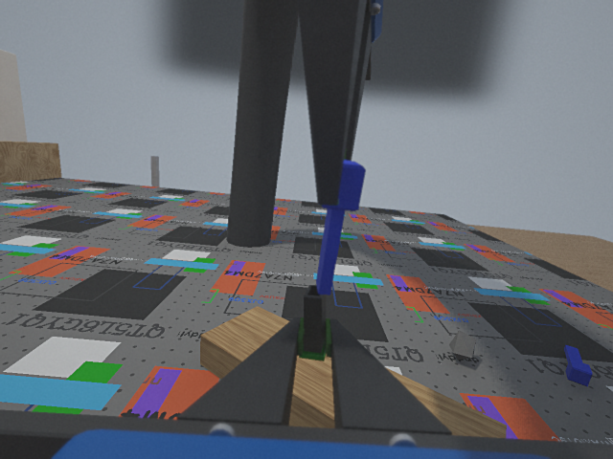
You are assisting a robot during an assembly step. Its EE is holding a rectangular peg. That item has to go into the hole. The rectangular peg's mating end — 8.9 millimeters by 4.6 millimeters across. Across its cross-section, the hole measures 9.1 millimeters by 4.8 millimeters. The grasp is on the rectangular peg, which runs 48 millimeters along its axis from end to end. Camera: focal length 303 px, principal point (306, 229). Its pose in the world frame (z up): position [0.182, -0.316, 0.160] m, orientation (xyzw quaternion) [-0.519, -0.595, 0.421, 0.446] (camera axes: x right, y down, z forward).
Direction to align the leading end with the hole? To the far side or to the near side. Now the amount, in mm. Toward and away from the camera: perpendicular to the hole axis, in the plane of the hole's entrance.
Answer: 5.1 mm to the far side

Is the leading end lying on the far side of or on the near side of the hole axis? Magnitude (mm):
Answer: 5.1 mm to the near side

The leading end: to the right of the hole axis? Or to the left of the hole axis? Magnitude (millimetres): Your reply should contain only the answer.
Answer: 3.0 mm right

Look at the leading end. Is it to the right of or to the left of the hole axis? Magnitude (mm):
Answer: 3.0 mm right

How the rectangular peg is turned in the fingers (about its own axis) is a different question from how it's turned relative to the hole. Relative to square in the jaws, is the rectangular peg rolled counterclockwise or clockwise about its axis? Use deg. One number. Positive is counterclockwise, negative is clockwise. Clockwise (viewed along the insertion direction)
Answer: 19

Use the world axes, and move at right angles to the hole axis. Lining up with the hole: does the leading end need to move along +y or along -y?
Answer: -y

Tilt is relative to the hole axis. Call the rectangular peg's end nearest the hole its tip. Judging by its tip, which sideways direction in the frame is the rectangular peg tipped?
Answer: Left

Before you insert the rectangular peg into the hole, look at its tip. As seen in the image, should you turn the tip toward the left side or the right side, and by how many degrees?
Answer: The right side, 7 degrees

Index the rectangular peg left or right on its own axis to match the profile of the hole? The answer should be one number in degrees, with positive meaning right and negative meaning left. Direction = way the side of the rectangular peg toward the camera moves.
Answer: -17

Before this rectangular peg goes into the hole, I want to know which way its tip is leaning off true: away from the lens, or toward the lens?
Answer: Away from the lens

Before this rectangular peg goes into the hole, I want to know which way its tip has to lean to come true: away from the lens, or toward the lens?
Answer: Toward the lens

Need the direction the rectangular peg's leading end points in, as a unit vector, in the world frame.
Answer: [-0.09, -0.04, -1.00]

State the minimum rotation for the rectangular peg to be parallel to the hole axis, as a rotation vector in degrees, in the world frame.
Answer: [7, -6, 0]

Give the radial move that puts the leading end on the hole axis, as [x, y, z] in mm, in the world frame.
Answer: [-5.1, -3.1, -0.3]

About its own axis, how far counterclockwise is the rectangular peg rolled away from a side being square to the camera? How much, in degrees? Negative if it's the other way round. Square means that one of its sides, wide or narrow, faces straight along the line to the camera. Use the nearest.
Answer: 12

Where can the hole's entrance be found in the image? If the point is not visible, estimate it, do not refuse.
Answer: (315, 290)

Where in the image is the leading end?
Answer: (322, 288)

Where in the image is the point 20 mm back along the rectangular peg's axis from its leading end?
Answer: (330, 240)

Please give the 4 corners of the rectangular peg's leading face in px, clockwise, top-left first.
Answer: (315, 282), (327, 282), (330, 294), (318, 294)

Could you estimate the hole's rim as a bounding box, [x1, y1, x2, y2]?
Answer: [307, 285, 323, 296]

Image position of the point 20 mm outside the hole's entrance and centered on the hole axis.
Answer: (315, 243)

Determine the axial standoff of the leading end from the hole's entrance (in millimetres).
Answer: 3.5

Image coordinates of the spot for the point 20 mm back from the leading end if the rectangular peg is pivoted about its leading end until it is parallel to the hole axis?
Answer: (323, 238)

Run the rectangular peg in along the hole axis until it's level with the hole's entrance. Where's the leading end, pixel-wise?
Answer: (322, 296)
